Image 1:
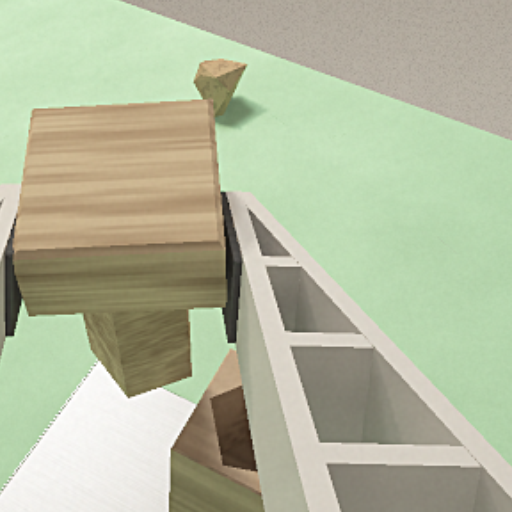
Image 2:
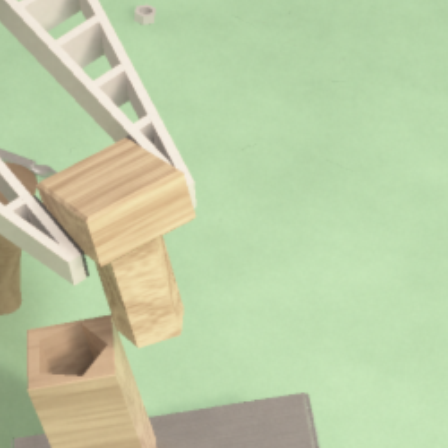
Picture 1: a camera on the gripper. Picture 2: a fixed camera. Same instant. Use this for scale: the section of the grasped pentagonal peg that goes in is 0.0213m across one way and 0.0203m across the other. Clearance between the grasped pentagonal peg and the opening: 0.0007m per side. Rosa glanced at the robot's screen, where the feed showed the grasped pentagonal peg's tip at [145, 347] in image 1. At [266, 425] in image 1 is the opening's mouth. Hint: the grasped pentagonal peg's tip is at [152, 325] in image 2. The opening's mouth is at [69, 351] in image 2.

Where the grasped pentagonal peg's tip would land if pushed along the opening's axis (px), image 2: [156, 337]
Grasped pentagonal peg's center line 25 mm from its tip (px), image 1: [135, 276]
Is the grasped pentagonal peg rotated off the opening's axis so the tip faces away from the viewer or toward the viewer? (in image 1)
Away
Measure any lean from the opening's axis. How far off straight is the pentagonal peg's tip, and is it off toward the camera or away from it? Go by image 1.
8.9°, away from the camera
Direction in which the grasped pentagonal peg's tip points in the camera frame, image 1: [0.07, 0.73, 0.68]
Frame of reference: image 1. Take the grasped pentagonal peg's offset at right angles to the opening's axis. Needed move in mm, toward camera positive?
11.4 mm
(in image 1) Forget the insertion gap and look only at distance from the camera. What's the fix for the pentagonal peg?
Move it toward the camera.
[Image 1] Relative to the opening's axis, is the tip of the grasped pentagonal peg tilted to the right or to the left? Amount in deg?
3.4° right
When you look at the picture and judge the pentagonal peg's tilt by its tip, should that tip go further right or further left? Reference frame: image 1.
The tip should go further left.
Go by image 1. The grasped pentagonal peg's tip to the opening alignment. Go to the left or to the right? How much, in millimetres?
24.6 mm right
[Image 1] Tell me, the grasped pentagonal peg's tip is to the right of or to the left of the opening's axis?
Left
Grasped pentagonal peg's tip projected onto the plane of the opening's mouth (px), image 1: [146, 364]
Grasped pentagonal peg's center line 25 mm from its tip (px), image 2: [132, 259]
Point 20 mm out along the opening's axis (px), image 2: [52, 307]
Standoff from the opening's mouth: 5.4 mm
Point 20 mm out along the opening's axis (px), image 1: [275, 359]
